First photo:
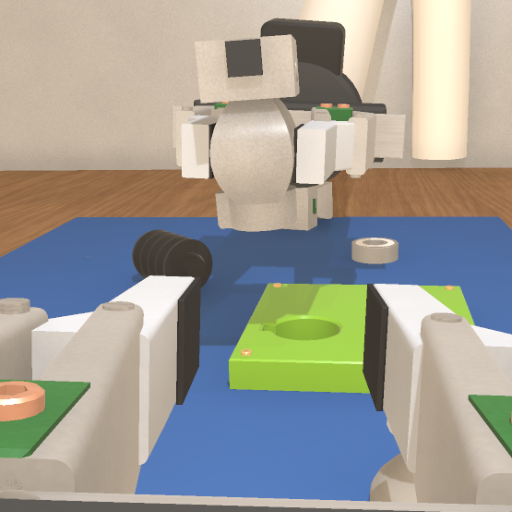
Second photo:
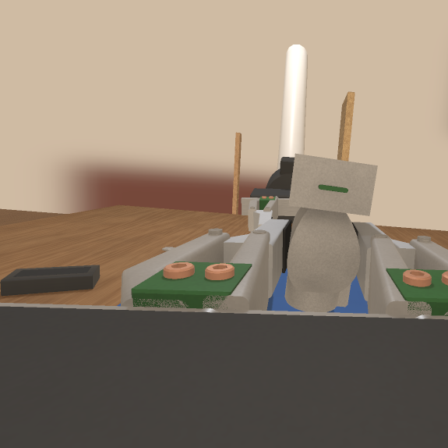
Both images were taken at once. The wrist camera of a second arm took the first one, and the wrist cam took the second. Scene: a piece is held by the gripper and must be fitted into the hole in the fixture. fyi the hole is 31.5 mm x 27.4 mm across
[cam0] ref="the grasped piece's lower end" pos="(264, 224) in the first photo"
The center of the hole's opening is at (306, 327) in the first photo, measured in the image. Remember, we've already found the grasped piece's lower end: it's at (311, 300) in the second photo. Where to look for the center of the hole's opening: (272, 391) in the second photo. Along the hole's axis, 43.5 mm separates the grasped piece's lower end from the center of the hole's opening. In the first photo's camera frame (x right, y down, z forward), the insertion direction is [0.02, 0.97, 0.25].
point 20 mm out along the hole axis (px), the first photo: (305, 279)
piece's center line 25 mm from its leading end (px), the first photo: (259, 158)
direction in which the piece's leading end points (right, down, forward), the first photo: [0.07, 0.97, 0.25]
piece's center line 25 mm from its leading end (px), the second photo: (318, 250)
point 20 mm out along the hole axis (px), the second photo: (275, 352)
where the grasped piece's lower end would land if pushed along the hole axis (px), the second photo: (304, 383)
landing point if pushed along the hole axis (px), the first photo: (267, 332)
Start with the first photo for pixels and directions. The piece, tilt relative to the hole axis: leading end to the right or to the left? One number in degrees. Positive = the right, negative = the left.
3
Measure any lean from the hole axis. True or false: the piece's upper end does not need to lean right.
false
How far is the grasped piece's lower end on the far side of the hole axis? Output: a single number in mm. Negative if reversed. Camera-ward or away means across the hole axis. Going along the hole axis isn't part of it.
-5.1
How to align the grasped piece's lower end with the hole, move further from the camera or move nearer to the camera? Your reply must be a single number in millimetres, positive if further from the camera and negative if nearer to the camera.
5.1
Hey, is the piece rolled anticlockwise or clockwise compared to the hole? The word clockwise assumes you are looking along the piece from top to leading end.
anticlockwise
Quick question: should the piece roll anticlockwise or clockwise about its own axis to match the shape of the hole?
clockwise
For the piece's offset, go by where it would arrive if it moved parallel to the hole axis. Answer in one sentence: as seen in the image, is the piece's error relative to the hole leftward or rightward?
Its error is leftward.
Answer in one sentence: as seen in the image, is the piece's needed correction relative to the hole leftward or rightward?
Its needed correction is rightward.
